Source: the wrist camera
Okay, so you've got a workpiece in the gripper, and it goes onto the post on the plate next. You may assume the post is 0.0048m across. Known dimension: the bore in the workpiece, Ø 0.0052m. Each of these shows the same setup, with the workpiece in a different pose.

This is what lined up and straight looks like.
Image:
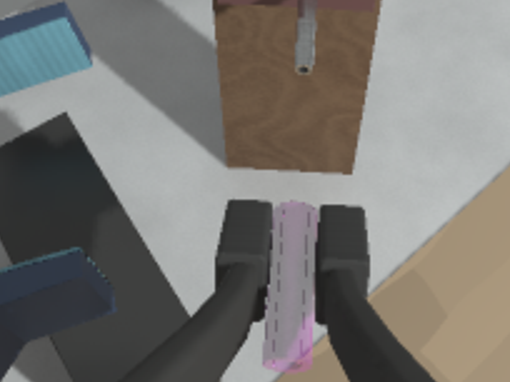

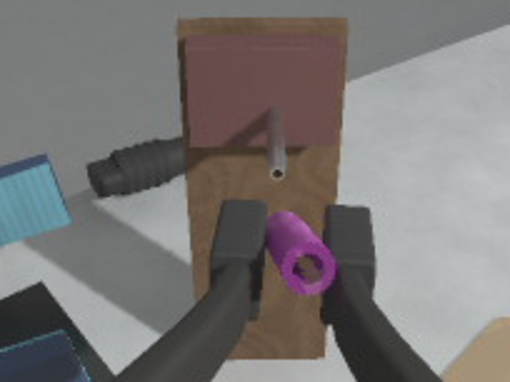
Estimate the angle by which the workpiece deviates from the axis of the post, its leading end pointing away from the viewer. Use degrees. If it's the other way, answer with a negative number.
26.8

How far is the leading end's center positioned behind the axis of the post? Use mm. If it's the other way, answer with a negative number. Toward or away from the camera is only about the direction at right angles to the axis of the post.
-5.9

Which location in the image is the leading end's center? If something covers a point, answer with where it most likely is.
(283, 232)

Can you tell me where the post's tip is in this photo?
(277, 174)

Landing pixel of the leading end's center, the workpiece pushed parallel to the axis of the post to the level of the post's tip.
(278, 152)

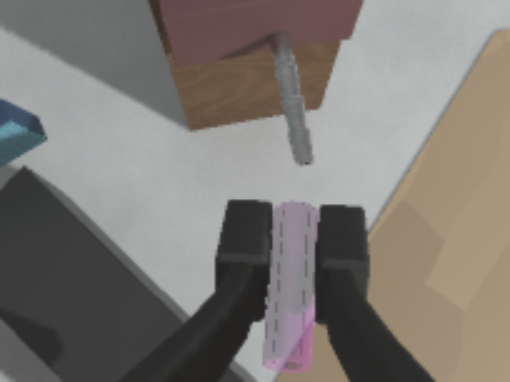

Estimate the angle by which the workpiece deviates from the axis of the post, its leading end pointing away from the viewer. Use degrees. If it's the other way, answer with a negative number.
22.4

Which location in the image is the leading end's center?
(295, 211)

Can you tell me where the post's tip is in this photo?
(305, 164)

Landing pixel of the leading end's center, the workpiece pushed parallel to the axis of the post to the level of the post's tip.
(286, 164)

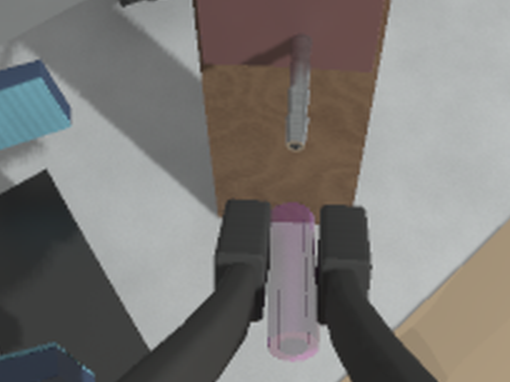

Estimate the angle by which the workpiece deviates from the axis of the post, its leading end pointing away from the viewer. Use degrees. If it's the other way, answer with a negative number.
17.3

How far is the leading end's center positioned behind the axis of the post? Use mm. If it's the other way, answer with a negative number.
4.3

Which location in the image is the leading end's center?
(291, 217)

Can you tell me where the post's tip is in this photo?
(295, 146)

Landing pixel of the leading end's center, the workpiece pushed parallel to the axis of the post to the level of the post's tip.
(294, 157)

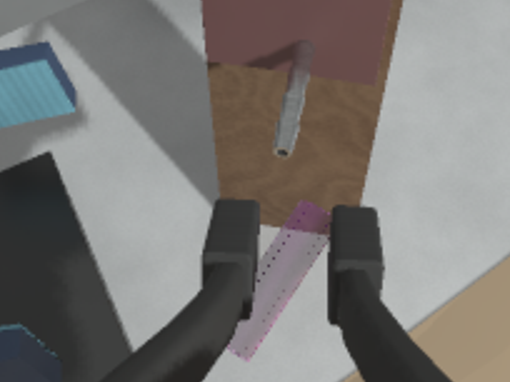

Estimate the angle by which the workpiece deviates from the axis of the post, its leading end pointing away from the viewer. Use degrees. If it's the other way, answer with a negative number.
-12.9

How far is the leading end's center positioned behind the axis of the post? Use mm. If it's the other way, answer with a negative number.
2.9

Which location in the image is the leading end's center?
(319, 213)

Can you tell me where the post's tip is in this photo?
(282, 152)

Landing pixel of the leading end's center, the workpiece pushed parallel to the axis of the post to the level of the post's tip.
(327, 169)

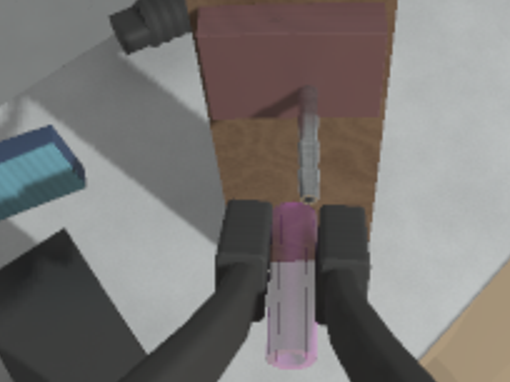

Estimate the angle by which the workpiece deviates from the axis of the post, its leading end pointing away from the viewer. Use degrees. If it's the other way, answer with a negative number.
5.8

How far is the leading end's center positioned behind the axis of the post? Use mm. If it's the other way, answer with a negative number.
-4.0

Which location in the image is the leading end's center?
(293, 213)

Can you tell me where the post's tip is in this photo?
(309, 199)

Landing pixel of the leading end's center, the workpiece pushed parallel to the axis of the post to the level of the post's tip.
(293, 189)

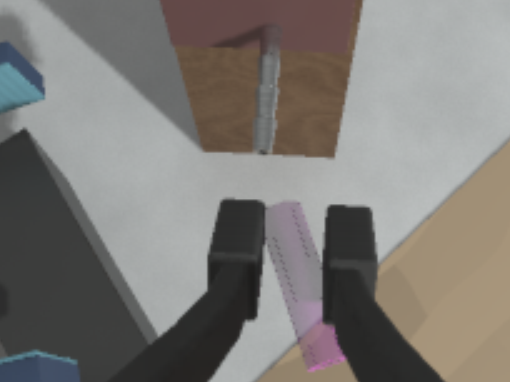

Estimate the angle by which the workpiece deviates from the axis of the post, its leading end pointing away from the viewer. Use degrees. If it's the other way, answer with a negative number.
3.2

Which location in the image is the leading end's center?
(279, 209)

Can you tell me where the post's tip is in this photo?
(262, 152)

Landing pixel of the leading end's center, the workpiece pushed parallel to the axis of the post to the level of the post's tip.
(282, 153)

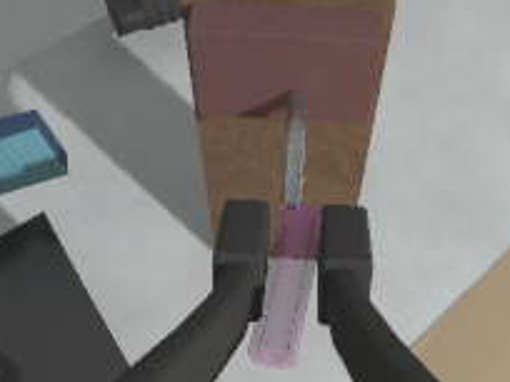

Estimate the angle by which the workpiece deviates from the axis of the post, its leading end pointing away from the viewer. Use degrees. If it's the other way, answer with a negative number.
6.5

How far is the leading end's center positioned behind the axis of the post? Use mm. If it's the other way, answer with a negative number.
-2.9

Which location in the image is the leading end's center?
(303, 214)

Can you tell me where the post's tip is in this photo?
(290, 206)

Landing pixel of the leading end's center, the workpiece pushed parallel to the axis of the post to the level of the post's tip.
(304, 200)
